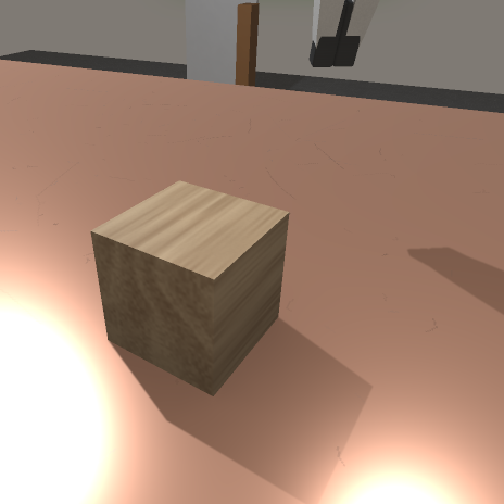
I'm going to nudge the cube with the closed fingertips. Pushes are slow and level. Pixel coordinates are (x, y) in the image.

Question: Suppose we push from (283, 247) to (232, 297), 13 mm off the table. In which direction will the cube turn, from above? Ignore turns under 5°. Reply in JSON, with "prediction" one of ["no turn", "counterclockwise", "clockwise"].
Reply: {"prediction": "clockwise"}
